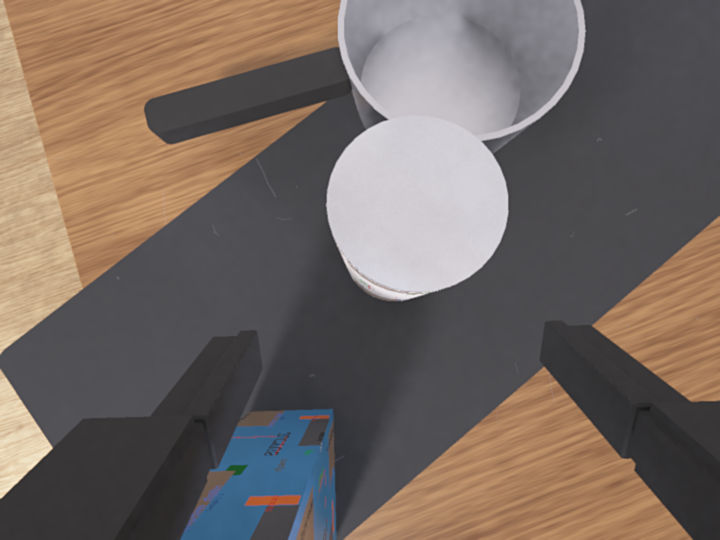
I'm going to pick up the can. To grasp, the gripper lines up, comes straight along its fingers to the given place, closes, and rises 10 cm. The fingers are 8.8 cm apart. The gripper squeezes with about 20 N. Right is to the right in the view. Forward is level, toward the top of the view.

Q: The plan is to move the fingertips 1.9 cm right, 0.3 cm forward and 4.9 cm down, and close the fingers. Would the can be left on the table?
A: Yes.
